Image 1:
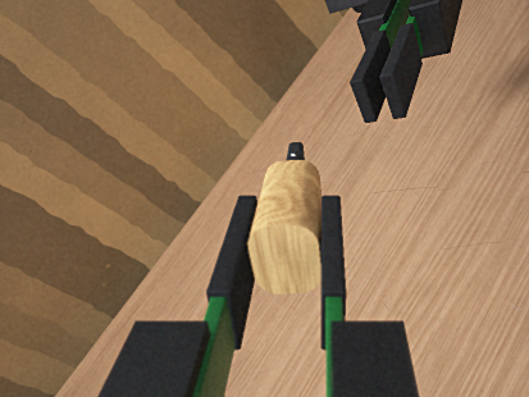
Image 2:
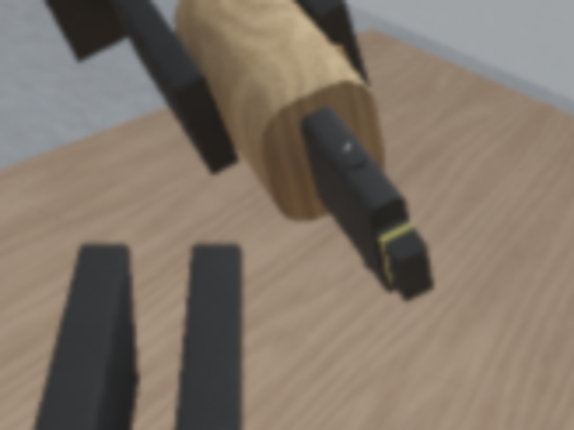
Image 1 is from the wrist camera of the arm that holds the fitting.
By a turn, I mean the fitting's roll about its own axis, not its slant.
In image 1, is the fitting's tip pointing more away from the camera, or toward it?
away
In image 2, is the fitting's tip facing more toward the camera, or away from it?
toward
